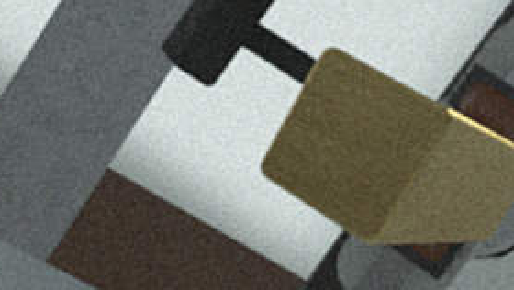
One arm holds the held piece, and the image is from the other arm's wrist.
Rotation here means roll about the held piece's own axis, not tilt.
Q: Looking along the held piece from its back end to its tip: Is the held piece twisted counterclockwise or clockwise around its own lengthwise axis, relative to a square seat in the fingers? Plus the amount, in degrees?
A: Clockwise, 4°

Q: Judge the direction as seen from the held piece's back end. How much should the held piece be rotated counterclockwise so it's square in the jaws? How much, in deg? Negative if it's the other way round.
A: +4

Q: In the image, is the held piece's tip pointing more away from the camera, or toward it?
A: Toward

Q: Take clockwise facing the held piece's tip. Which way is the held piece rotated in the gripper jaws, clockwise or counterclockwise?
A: Counterclockwise
